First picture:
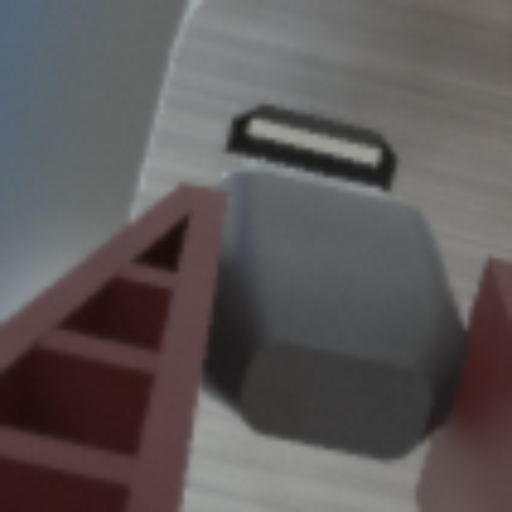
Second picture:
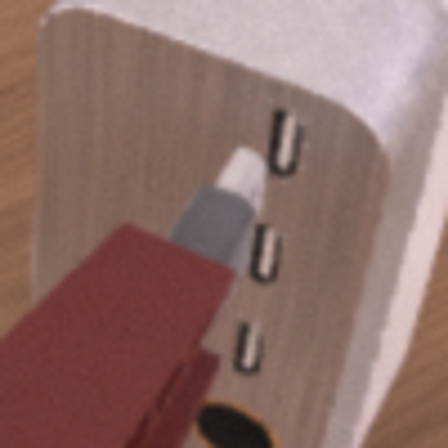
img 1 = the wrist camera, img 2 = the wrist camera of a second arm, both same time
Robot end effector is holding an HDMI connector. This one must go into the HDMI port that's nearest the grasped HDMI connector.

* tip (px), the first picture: (310, 199)
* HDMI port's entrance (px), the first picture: (314, 144)
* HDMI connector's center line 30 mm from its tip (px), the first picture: (332, 371)
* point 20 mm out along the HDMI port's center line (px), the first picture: (314, 229)
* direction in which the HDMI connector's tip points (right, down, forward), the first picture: [-0.05, -0.23, 0.97]
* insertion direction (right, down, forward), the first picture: [-0.01, -0.22, 0.98]
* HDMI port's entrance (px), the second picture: (284, 145)
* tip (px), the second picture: (250, 181)
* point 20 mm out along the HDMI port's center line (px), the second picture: (230, 233)
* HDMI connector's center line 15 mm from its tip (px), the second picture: (207, 252)
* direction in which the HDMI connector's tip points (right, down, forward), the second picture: [0.48, -0.76, 0.44]
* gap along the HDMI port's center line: 9.2 mm
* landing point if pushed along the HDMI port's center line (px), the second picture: (274, 142)
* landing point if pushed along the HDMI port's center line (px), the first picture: (310, 162)

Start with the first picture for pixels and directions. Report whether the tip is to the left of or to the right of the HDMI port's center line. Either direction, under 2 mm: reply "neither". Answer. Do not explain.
neither

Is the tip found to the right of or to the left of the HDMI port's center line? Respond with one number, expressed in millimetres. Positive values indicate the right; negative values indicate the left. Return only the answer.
-0.3

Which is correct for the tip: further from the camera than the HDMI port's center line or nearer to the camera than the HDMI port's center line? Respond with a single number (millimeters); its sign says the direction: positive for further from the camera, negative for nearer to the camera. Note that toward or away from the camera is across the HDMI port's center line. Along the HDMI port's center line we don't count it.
+1.6

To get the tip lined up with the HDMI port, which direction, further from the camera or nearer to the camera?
nearer
